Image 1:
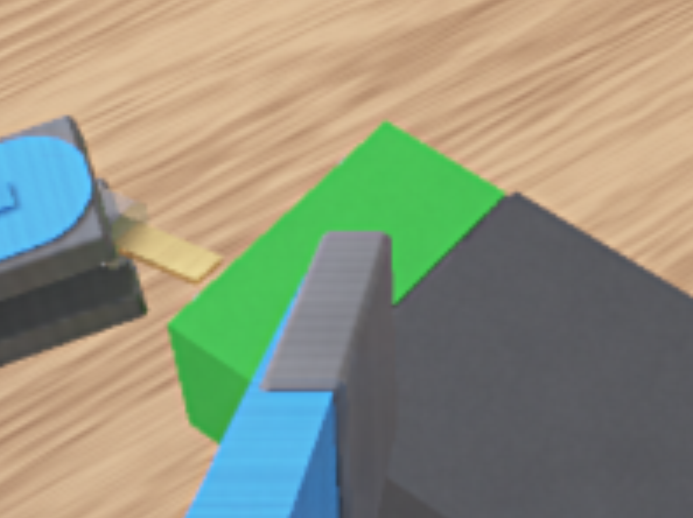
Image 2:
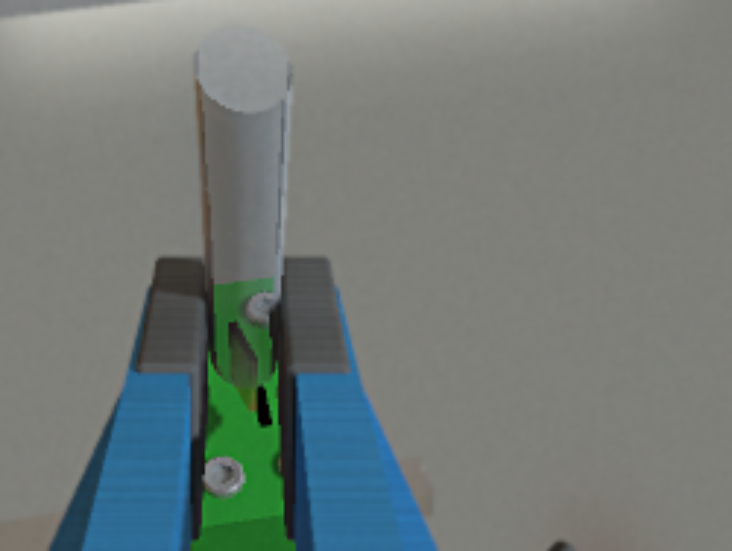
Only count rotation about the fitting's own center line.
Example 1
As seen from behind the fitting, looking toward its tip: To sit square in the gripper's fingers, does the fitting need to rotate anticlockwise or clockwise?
clockwise

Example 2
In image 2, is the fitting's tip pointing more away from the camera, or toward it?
away
